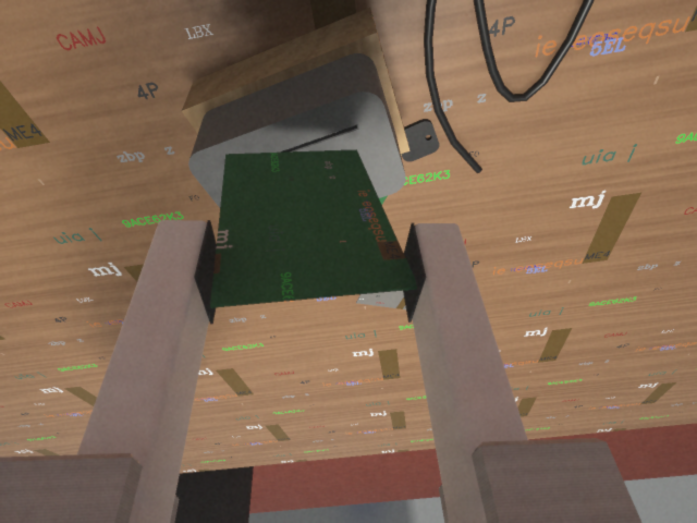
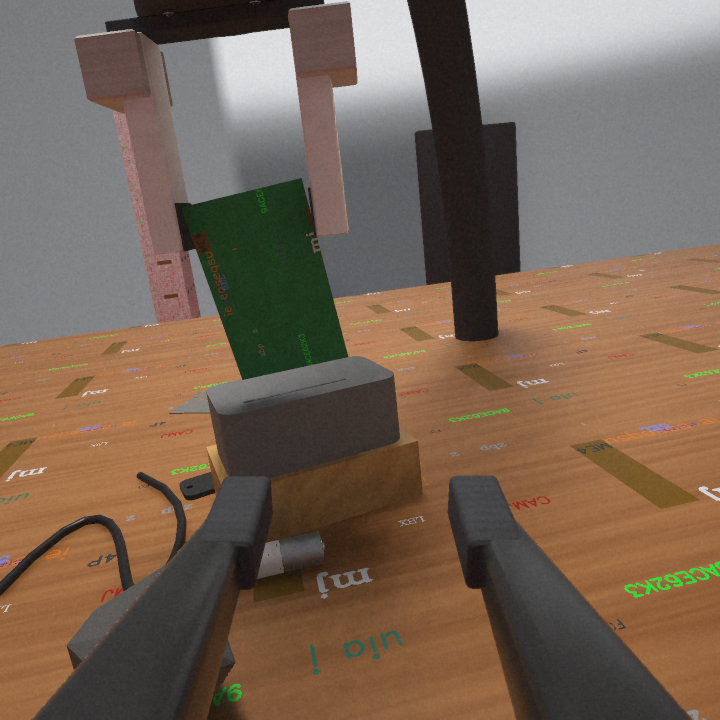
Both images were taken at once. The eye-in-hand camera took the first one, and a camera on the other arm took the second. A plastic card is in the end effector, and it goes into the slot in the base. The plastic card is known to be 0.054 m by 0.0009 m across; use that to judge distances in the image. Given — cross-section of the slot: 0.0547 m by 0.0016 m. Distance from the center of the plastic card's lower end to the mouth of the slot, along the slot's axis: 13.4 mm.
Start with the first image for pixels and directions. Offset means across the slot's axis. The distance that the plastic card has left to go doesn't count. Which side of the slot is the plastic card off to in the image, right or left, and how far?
Left, 2.8 mm
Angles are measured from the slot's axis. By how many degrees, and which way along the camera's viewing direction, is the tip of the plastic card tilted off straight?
9.8° away from the camera
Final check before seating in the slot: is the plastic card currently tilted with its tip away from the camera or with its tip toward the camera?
It is tilted with its tip 9.8° away from the camera.
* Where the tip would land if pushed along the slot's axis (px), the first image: x=294, y=134
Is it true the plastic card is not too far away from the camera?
Yes
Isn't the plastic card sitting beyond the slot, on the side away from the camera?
No
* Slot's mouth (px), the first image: x=299, y=147
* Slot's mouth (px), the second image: x=295, y=390
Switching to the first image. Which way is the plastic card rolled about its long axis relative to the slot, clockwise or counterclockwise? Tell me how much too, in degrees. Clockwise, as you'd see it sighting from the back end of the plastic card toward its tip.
Clockwise, 23.4 deg
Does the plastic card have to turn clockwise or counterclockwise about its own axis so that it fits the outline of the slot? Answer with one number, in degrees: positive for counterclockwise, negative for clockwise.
23.4
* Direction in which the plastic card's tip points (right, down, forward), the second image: [0.22, 0.88, 0.41]
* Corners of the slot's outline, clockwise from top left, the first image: x=246, y=164, x=355, y=126, x=356, y=129, x=248, y=167
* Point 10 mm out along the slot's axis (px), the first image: x=299, y=160
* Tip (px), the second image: x=295, y=368
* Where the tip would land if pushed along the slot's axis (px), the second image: x=298, y=394
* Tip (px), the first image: x=292, y=152
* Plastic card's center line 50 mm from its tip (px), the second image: x=265, y=272
